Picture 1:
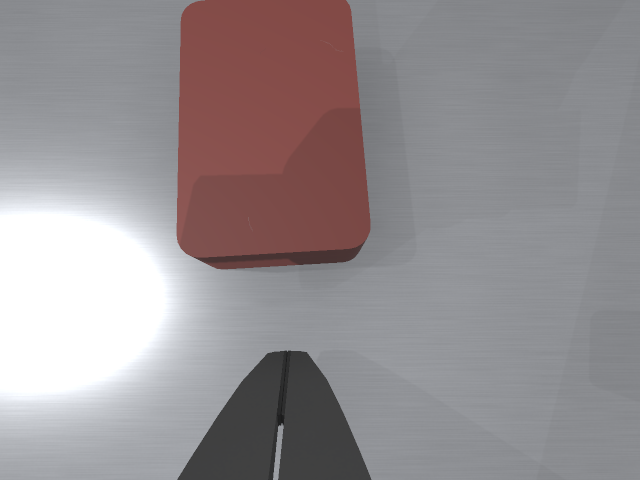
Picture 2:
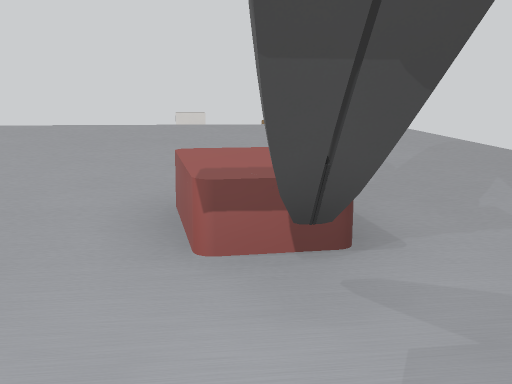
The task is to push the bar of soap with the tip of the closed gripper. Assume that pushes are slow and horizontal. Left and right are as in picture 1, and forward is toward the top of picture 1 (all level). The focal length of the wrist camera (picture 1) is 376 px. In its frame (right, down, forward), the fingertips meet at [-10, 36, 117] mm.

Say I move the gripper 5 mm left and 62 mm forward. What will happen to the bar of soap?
It slides along with almost no turn.
